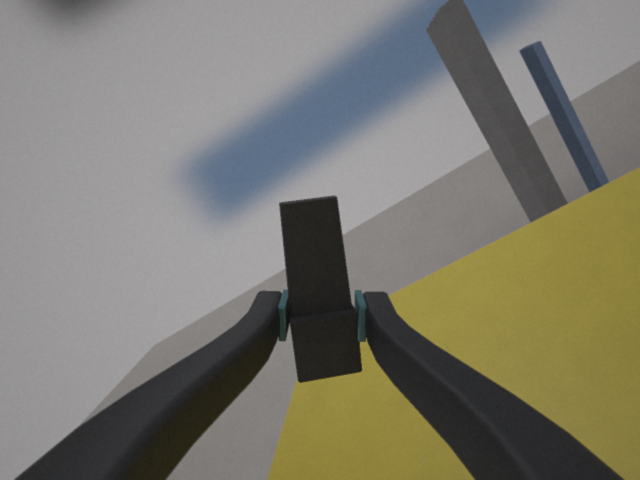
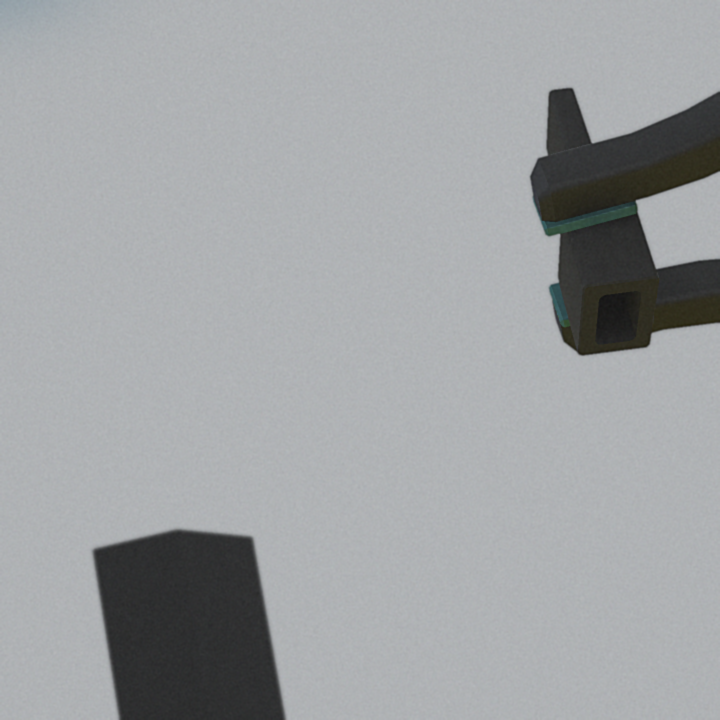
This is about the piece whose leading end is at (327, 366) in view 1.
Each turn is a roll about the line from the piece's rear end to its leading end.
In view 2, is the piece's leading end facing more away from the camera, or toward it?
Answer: Toward
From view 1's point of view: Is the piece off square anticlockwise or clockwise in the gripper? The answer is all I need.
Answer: Anticlockwise
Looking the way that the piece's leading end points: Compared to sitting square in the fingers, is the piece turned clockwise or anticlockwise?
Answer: Anticlockwise
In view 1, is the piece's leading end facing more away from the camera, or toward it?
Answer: Away
